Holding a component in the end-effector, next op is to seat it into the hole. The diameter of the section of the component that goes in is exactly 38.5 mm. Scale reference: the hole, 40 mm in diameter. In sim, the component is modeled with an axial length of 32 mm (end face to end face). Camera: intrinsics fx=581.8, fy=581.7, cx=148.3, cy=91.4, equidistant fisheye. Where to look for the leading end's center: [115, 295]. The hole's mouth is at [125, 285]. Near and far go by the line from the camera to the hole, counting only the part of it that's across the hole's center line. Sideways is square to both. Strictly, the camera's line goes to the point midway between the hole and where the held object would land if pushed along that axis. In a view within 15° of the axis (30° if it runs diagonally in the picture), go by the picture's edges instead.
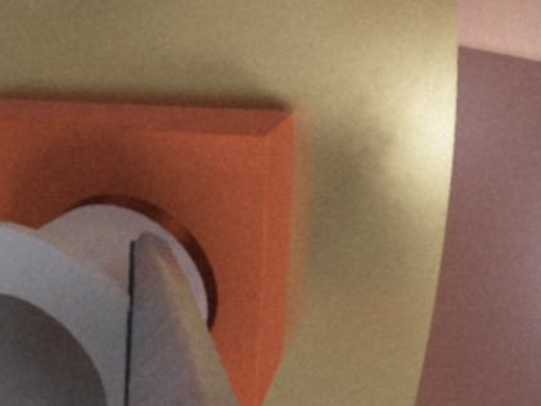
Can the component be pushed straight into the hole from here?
Yes. It's lined up and straight, so slide it straight in.
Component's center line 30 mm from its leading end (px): [30, 371]
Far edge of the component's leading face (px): [66, 339]
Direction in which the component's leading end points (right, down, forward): [0.41, -0.13, 0.90]
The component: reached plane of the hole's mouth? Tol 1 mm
No
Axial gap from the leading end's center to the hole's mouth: 4 mm
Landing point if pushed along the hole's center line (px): [125, 286]
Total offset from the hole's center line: 0 mm
